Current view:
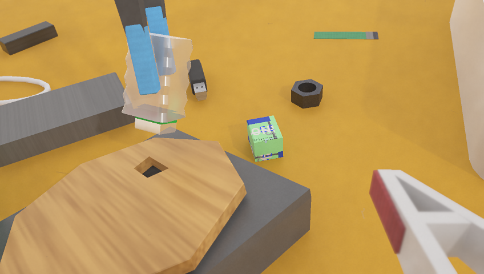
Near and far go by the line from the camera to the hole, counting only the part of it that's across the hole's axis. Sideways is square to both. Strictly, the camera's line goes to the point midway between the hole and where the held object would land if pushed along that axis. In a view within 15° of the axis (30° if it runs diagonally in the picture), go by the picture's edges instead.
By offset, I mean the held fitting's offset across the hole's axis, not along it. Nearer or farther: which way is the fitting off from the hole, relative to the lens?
Farther
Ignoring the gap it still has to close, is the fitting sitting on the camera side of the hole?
No
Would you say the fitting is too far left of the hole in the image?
No
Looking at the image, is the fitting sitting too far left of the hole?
No
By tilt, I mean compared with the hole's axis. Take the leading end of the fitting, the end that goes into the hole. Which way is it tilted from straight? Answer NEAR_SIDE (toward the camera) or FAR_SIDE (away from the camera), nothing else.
NEAR_SIDE
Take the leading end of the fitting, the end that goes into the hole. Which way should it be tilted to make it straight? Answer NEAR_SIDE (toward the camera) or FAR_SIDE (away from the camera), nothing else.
FAR_SIDE
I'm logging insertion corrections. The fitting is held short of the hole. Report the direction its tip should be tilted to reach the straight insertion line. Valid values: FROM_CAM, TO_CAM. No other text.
FROM_CAM
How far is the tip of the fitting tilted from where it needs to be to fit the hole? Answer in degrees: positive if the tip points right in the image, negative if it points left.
-25°
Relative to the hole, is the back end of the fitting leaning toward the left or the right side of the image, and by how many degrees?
Toward the right side, 25 degrees
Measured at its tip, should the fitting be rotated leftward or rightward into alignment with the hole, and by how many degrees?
Rightward, 25°
